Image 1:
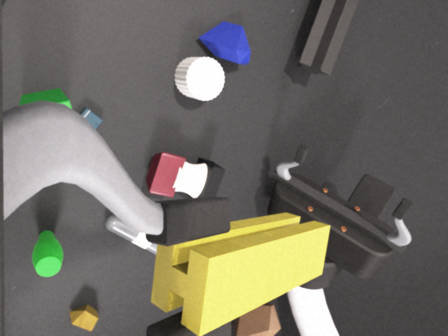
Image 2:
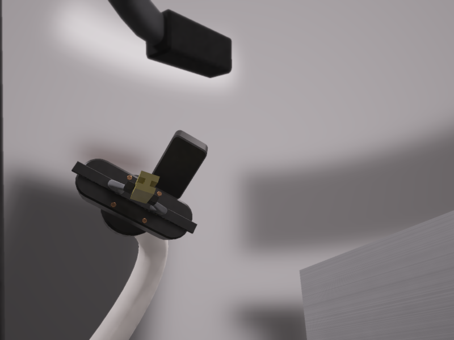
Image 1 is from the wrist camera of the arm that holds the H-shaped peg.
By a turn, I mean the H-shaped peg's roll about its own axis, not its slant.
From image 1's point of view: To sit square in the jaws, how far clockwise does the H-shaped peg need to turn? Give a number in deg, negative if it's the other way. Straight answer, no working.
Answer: -10

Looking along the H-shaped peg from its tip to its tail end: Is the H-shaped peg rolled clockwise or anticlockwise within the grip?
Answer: Anticlockwise
